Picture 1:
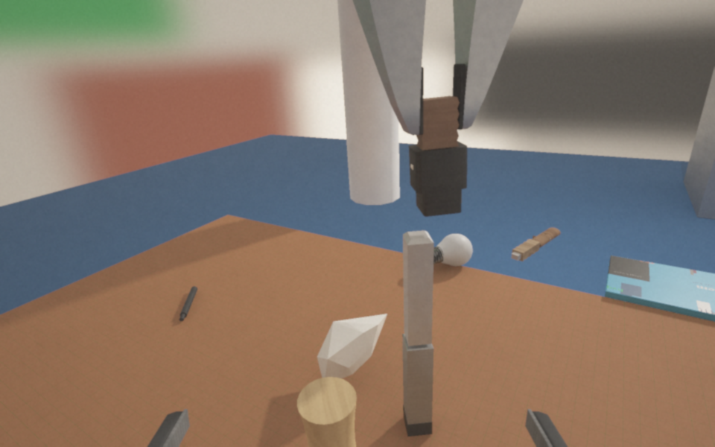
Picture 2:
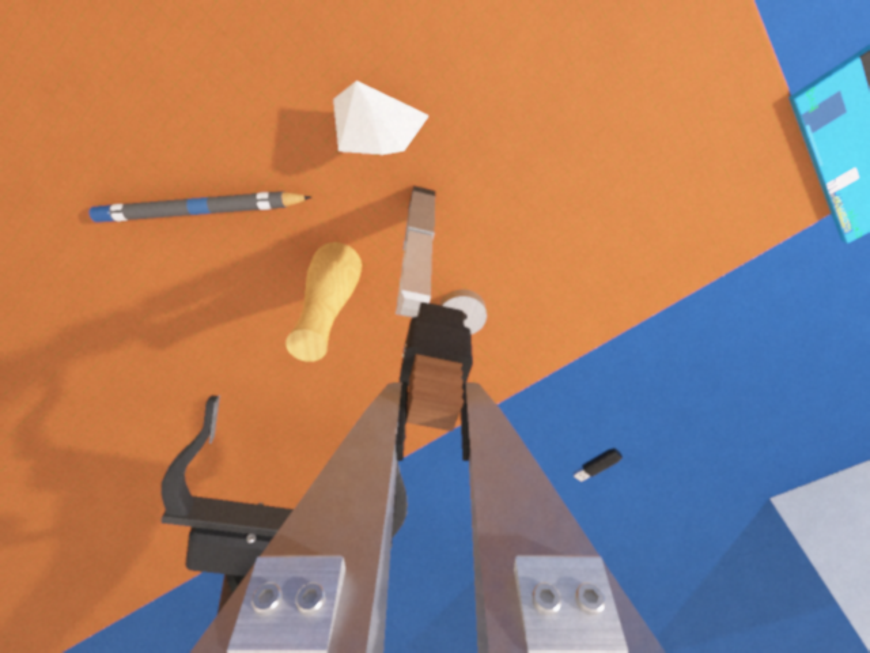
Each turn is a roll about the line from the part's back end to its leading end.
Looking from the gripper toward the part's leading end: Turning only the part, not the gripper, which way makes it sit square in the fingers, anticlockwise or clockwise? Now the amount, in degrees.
13 degrees anticlockwise
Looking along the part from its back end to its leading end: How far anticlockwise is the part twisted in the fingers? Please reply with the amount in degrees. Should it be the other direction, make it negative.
-13
